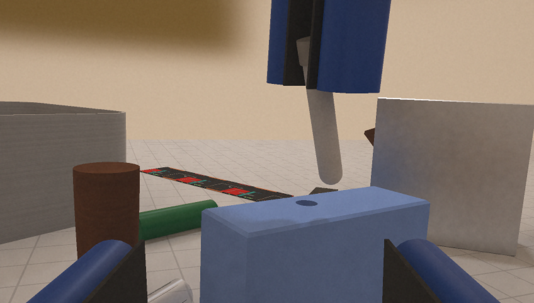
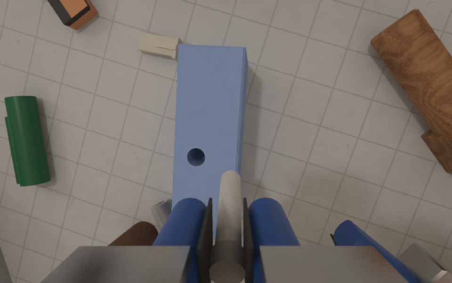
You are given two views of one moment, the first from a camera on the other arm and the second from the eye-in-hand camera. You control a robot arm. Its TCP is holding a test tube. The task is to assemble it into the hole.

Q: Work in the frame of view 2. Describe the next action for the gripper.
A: Tilt the test tube's rear end 3° left and 19° up in the image, pivoting on its tip. Shift the test tube 18 mm left and 6 mm up in the image. Then guide it straight in.
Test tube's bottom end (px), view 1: [332, 183]
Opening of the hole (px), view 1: [306, 203]
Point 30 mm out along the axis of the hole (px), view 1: [311, 126]
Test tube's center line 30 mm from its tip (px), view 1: [320, 100]
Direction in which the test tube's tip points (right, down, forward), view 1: [0.18, 0.90, 0.39]
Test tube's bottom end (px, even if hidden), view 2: [230, 175]
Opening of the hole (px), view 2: [196, 157]
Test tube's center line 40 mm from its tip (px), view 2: [228, 246]
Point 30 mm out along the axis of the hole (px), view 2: [179, 169]
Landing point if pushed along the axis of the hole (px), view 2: [233, 169]
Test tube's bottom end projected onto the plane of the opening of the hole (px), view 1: [329, 216]
